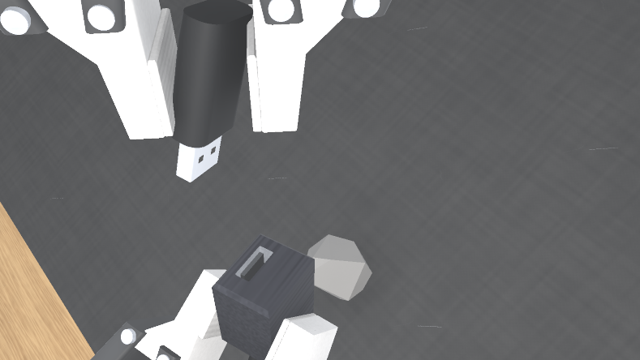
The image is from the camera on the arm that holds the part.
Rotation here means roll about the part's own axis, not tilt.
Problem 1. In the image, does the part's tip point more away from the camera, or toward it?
away
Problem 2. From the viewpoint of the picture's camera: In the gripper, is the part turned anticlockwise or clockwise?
clockwise
